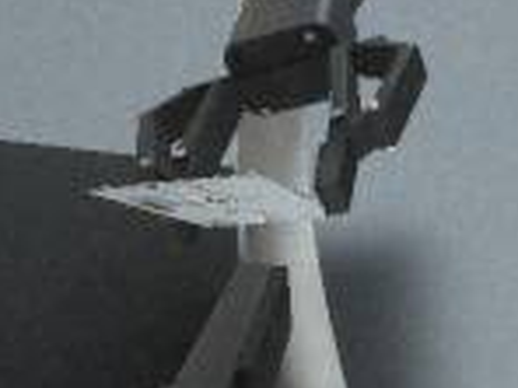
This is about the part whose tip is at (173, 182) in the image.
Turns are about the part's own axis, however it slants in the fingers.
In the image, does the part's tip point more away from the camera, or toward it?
Toward

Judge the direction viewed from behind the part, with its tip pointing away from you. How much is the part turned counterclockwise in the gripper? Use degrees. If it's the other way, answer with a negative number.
+8
